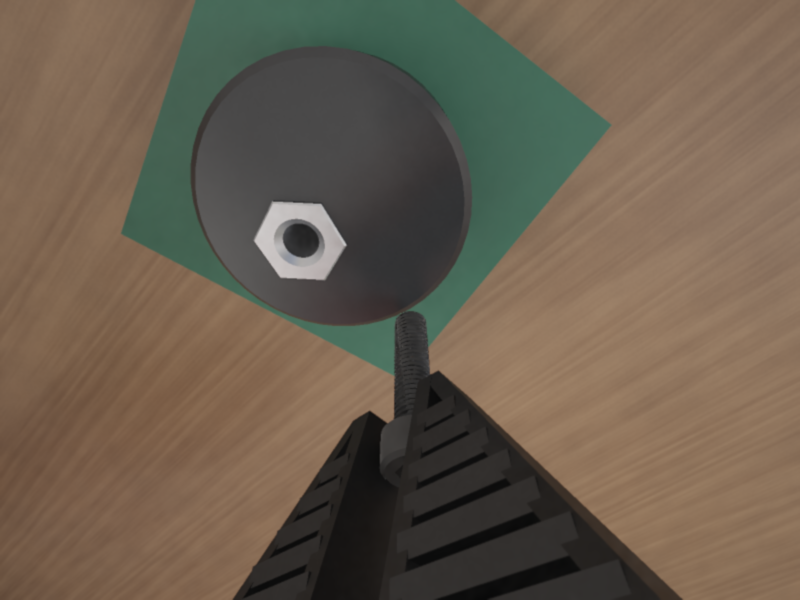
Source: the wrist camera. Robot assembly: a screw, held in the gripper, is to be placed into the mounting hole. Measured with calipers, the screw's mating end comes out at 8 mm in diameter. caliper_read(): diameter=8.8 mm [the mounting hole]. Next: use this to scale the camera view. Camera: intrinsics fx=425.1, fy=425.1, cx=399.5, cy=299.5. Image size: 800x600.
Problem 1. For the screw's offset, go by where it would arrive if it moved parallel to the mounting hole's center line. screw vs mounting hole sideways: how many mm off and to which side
30.9 mm, right
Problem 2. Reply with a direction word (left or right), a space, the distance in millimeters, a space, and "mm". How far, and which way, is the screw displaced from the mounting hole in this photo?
right 30.9 mm
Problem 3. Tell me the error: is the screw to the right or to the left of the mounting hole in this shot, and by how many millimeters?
To the right, 30.9 millimeters
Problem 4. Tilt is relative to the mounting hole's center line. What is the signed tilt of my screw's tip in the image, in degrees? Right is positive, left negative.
-4°
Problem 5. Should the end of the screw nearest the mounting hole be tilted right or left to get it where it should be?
right
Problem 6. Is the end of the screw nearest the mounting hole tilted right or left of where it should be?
left
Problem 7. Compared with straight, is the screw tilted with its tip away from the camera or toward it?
It's tilted with its tip toward the camera.
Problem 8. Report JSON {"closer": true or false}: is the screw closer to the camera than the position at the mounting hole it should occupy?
{"closer": false}
